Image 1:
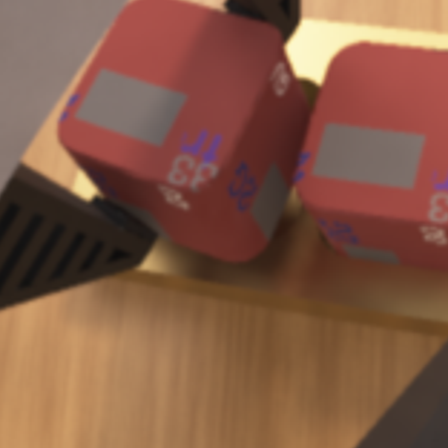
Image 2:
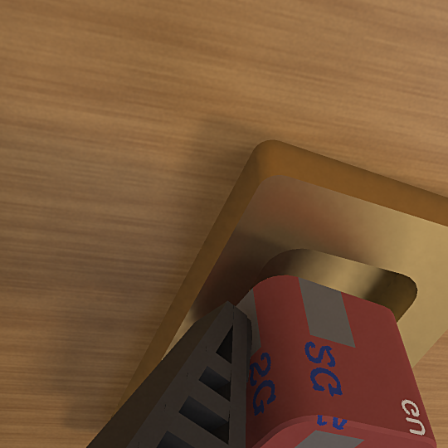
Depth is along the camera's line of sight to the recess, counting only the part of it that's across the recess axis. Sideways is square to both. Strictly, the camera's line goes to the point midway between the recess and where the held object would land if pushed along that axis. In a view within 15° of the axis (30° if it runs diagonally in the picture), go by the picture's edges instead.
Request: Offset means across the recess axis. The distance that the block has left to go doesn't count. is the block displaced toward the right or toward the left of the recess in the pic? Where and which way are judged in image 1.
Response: toward the left
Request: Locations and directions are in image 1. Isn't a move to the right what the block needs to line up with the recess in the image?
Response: Yes
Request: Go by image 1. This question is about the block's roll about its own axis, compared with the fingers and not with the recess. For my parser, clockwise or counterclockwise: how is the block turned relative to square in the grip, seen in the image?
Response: counterclockwise
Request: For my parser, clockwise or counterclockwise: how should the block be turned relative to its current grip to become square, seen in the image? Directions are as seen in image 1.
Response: clockwise
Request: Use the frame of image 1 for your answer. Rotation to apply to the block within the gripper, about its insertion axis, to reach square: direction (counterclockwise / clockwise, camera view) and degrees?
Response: clockwise, 15°
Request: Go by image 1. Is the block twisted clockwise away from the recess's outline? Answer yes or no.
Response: Yes
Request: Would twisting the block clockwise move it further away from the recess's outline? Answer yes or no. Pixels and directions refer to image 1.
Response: Yes
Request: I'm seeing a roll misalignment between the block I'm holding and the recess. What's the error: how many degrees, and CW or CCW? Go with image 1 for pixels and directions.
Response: 8° CW
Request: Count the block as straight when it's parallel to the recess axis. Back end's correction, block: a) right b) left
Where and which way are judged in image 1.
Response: b
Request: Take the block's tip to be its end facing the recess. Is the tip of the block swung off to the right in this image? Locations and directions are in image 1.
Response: No.
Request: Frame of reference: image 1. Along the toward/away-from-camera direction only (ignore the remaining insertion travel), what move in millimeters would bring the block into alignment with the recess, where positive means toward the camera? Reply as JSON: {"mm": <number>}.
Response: {"mm": -5}
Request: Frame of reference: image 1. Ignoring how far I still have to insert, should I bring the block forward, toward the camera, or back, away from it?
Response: I should bring it back.
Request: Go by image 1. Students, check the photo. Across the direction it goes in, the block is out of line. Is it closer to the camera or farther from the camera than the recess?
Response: Closer
